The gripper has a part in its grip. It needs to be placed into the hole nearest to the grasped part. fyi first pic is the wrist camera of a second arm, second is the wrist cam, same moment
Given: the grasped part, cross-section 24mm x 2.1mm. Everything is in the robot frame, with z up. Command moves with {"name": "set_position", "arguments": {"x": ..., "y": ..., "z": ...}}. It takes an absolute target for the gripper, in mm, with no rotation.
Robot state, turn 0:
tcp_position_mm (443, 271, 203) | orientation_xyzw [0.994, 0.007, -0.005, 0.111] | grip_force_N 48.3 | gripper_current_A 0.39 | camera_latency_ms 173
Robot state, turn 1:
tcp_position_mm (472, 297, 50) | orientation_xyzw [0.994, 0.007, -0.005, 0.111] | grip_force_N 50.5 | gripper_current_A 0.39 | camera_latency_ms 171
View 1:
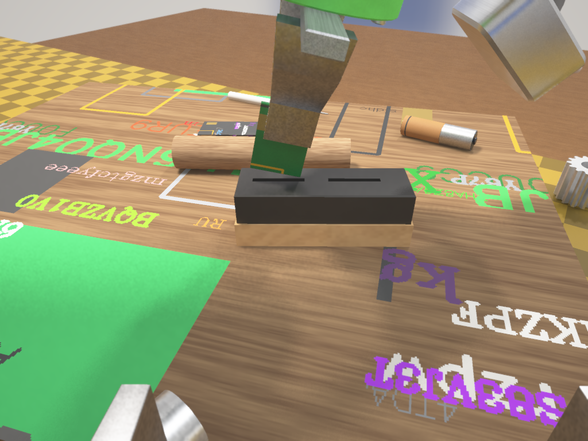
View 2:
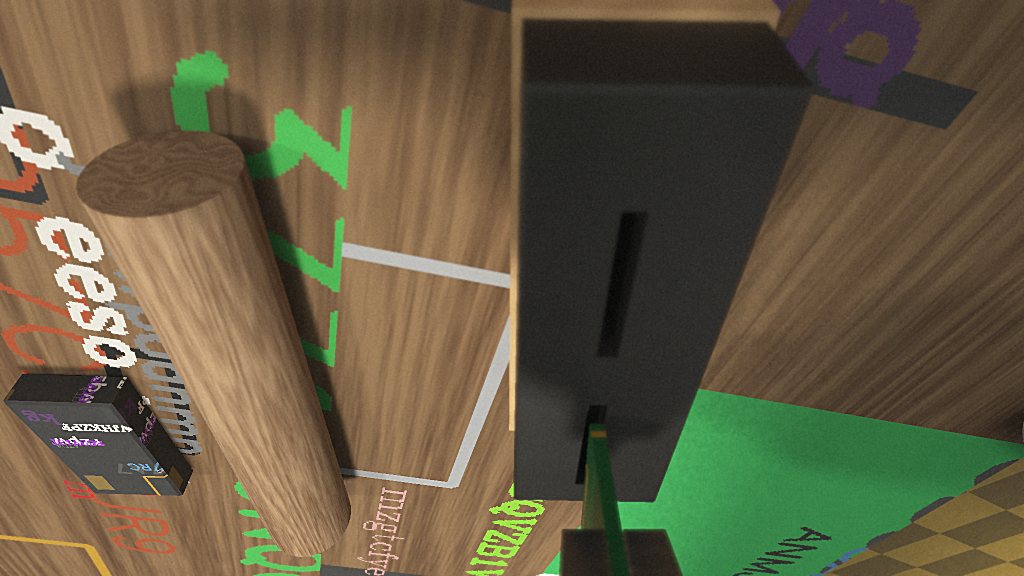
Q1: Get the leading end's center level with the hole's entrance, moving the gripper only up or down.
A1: {"name": "set_position", "arguments": {"x": 472, "y": 297, "z": 46}}

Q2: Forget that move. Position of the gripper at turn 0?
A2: (443, 271, 203)

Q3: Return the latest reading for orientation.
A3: [0.994, 0.007, -0.005, 0.111]
